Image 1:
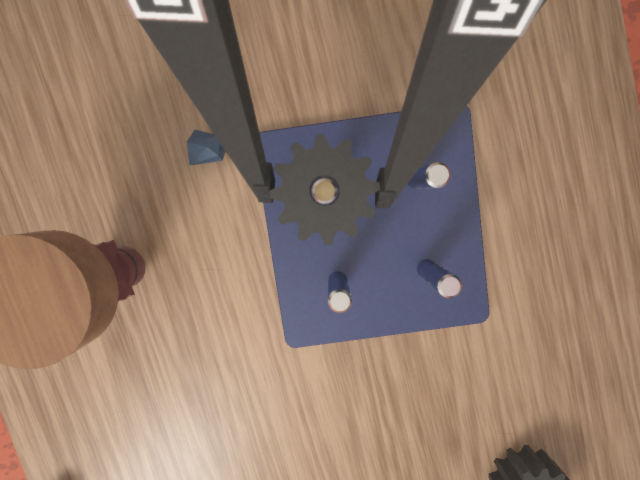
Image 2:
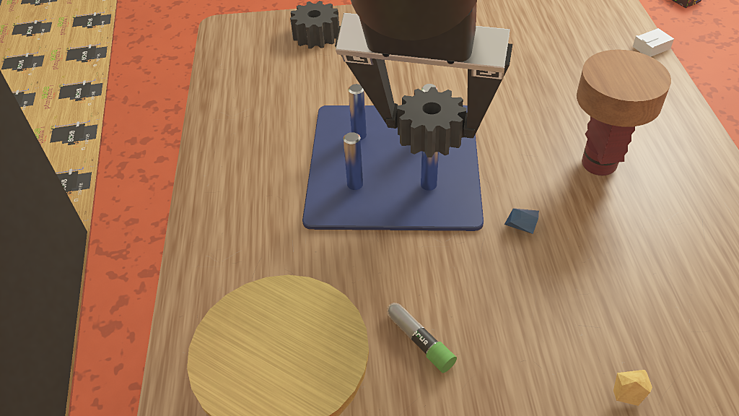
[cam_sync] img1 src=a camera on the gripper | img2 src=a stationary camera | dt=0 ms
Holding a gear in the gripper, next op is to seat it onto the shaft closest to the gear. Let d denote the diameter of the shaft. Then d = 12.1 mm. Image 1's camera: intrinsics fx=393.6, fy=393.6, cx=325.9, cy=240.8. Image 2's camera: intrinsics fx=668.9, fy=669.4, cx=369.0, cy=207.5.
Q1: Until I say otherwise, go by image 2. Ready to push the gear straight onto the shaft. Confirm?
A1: Yes. It's lined up and straight, so slide it straight on.
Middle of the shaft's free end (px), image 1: (324, 191)
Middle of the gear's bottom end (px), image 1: (324, 191)
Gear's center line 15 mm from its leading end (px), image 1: (324, 190)
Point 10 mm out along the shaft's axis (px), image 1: (324, 190)
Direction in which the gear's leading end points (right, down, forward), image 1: [-0.01, -0.12, 0.99]
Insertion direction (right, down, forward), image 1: [0.00, -0.12, 0.99]
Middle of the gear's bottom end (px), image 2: (430, 134)
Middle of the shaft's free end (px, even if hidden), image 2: (430, 137)
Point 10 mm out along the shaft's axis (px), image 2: (431, 126)
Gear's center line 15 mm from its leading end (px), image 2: (431, 117)
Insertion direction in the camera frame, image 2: [0.04, 0.67, 0.74]
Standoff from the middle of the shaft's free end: 2.4 mm
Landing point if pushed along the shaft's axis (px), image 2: (430, 137)
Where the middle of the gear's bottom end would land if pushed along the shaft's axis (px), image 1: (324, 191)
